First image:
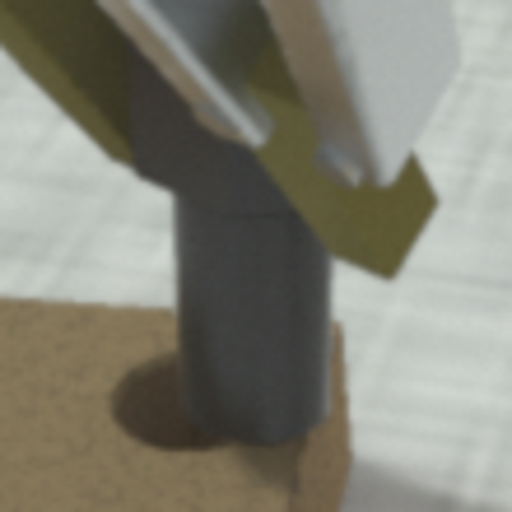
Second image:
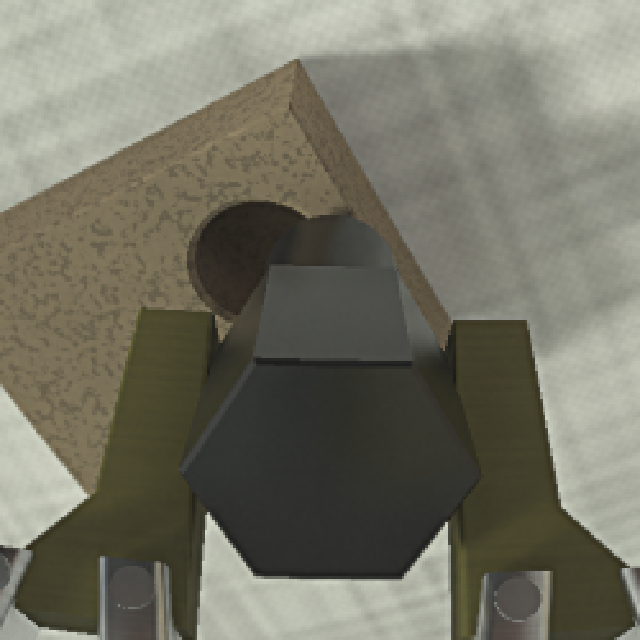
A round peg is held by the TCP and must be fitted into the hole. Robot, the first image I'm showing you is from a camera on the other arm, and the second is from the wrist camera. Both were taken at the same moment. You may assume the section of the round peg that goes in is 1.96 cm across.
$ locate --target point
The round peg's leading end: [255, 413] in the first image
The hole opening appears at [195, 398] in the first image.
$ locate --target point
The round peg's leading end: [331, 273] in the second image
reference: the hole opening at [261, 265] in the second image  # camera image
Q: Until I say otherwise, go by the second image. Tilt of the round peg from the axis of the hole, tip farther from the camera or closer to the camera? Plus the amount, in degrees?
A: Farther, 8 deg
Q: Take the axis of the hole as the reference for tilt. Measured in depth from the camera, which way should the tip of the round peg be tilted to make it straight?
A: Toward the camera
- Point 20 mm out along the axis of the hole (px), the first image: [174, 268]
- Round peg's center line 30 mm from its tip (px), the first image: [254, 195]
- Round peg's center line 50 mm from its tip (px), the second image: [330, 428]
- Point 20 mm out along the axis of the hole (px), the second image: [250, 332]
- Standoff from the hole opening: 2.1 mm
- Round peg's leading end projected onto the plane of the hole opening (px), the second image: [331, 266]
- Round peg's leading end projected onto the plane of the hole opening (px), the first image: [256, 427]
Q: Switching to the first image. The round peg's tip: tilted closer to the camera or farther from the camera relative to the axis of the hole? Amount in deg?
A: Closer, 5 deg
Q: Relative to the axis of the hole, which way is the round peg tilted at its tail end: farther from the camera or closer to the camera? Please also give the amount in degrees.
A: Farther, 5 deg
